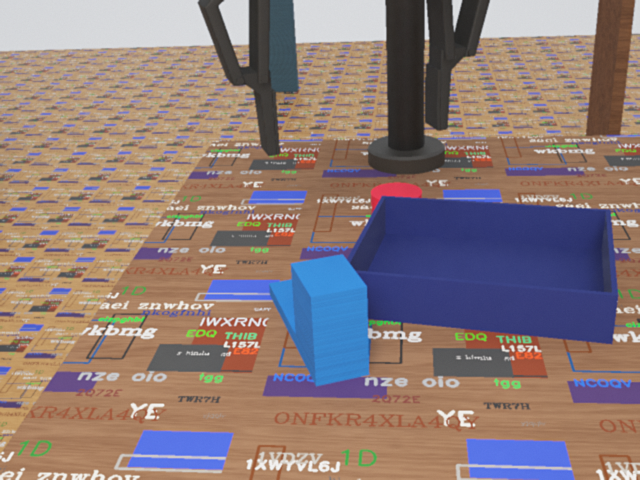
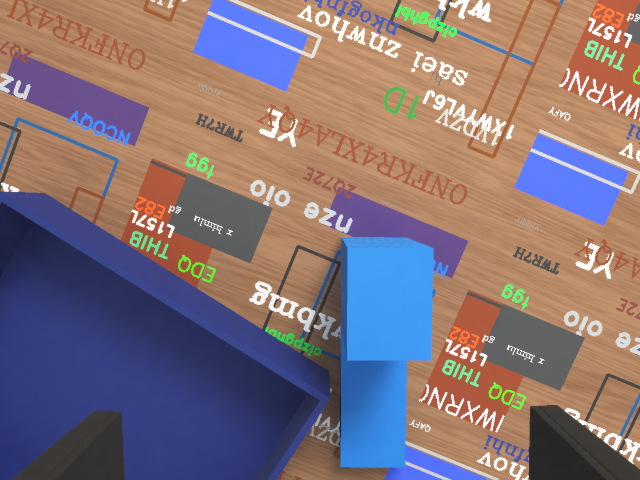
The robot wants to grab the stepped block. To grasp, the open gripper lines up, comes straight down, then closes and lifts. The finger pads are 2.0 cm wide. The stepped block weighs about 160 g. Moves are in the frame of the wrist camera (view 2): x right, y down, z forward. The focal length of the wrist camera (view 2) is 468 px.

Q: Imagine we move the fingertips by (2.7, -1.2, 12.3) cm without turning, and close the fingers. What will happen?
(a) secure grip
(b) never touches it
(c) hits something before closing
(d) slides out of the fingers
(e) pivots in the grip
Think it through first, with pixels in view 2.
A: Open fingertips: (271, 322) and (476, 319)
Their height above the table: 3.4 cm
Way in: clear.
The fingers overlap it by 3.6 cm from their tips.
Width at the pads: 3.8 cm
Once gripped, the pads press on it head-on.
Weight: about 160 g
Center of mass: (378, 314), 0.5 cm horizontally from the middle of where it's gripped
The pads can hold that.
Answer: a

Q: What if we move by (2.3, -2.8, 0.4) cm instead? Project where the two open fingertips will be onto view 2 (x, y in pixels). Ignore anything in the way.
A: (213, 339) and (605, 334)

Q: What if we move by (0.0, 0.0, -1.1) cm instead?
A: (105, 466) and (548, 461)

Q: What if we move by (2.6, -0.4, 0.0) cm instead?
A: (218, 433) and (623, 428)
